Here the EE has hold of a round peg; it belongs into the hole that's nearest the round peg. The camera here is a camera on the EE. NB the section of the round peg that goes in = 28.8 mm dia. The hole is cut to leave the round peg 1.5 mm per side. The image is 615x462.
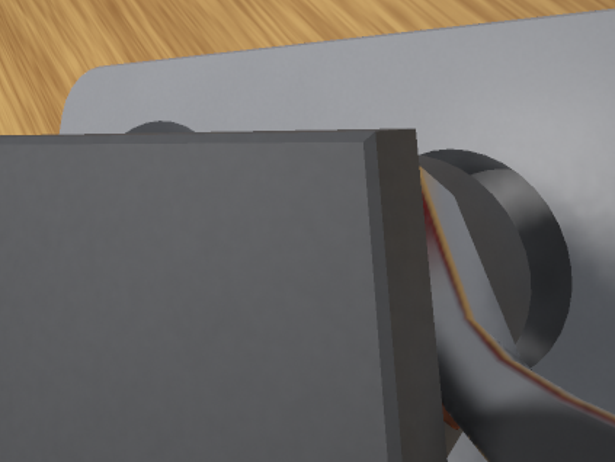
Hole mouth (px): x=455, y=258
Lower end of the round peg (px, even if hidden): x=420, y=261
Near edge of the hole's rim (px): x=571, y=268
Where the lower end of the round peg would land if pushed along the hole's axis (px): x=449, y=263

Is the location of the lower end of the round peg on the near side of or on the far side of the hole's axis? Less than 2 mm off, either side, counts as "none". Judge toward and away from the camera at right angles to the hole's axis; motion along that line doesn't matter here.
none

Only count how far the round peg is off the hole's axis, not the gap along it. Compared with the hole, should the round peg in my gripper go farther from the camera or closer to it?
It should go closer to the camera.

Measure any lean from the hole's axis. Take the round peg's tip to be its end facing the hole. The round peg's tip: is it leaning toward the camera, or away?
away

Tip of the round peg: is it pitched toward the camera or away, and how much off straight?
Away, 7°

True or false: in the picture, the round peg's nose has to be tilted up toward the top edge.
False

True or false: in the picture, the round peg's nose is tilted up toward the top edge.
True

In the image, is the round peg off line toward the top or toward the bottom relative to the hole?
Toward the bottom

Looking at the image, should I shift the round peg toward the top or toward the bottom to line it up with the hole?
Shift it toward the top of the image.
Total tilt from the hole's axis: 12°
